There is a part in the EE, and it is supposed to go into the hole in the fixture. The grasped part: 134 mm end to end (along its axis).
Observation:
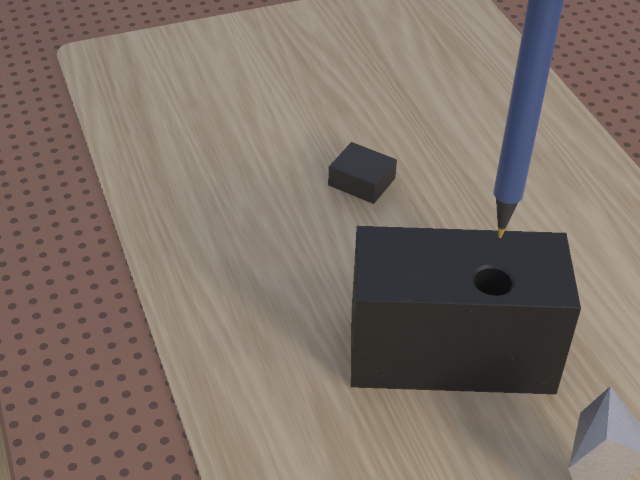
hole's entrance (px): (493, 279)
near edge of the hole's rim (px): (490, 293)
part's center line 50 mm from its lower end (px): (517, 144)
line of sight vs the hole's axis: 44°
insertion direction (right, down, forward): [-0.02, 0.71, 0.70]
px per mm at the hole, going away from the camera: 1.6
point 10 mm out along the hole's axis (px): (496, 264)
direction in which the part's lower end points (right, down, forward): [-0.02, 0.71, 0.70]
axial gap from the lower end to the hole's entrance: 26 mm
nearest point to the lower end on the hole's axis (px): (501, 237)
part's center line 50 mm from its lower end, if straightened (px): (517, 144)
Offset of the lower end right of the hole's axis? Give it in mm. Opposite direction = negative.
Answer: -1
